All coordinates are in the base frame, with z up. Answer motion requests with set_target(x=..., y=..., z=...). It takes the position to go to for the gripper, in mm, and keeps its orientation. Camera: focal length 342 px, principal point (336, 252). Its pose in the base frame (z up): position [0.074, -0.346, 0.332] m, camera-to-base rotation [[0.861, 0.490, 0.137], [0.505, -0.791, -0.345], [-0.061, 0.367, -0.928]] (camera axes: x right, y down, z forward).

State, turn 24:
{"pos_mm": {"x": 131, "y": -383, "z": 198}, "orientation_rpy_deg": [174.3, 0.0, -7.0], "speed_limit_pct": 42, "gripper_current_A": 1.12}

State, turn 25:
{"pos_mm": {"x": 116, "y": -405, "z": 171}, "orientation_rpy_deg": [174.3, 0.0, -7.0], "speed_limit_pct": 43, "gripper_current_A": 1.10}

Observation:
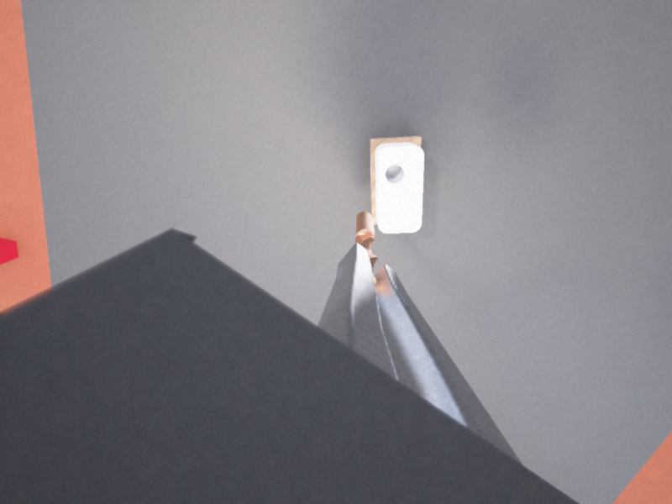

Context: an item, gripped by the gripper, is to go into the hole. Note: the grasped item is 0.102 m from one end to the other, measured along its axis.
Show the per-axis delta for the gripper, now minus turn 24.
{"x": -15, "y": -22, "z": -27}

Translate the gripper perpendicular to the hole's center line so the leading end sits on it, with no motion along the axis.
set_target(x=121, y=-367, z=171)

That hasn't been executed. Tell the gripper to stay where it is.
set_target(x=116, y=-405, z=171)
